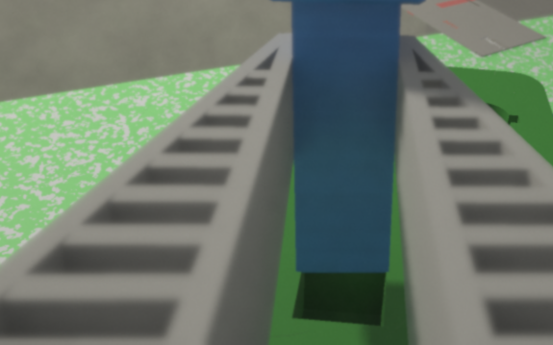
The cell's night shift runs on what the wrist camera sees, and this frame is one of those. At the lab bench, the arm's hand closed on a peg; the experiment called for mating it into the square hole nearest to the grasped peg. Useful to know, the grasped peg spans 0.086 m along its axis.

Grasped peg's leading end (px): [343, 246]
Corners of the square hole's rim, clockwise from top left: [305, 252], [387, 259], [383, 326], [291, 318]
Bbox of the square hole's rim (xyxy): [291, 252, 387, 326]
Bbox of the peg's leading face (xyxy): [302, 223, 382, 272]
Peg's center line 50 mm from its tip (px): [346, 32]
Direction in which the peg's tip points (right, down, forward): [-0.04, 0.93, 0.38]
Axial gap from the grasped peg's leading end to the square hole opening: 12 mm
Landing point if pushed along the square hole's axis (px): [340, 287]
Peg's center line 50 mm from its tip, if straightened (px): [356, 43]
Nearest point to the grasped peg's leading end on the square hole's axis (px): [344, 247]
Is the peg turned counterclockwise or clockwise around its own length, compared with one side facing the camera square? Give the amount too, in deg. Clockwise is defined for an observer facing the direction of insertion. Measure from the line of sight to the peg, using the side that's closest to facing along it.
Clockwise, 1 deg
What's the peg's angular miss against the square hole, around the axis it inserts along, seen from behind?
4 degrees counterclockwise
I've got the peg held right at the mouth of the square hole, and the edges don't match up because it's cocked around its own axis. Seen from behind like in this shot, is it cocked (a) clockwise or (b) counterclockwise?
b
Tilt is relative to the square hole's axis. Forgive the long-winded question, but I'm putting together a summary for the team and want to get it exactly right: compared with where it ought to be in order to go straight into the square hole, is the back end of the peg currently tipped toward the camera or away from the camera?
Away
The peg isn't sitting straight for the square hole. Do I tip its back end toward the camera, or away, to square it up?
Toward
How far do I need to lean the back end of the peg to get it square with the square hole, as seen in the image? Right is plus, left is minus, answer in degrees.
2°
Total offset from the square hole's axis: 0 mm
